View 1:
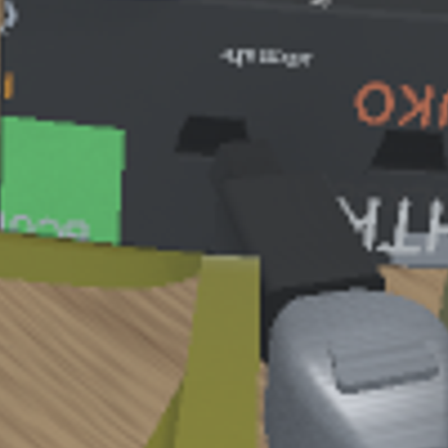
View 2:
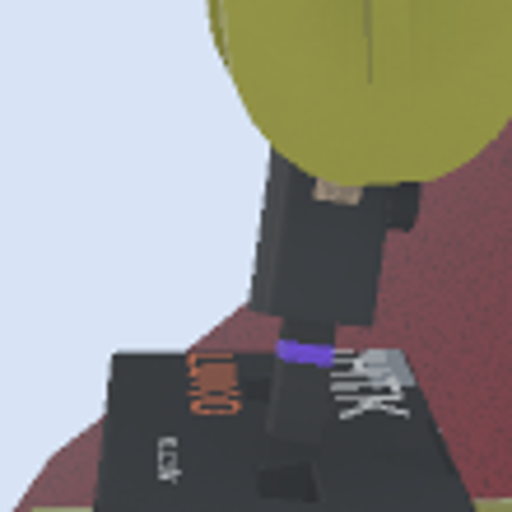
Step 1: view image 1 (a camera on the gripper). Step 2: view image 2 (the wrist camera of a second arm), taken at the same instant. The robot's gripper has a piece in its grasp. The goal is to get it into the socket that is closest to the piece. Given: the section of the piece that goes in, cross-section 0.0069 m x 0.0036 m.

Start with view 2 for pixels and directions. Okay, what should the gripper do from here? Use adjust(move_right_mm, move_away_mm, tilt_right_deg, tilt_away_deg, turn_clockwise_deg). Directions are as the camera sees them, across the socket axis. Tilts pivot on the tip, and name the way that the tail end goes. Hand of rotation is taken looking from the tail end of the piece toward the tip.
adjust(-0.1, -2.9, -7, -18, 2)
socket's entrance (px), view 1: (214, 138)
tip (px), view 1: (241, 155)
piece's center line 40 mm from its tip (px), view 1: (382, 438)
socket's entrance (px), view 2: (288, 480)
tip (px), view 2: (290, 436)
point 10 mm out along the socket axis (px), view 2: (291, 366)
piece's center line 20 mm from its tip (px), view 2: (325, 196)
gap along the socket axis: 2.6 mm
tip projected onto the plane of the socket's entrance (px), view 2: (289, 465)
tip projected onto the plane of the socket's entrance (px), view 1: (242, 144)

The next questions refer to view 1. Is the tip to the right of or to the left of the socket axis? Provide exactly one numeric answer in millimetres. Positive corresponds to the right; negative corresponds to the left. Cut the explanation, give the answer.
2.8

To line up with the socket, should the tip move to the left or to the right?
left
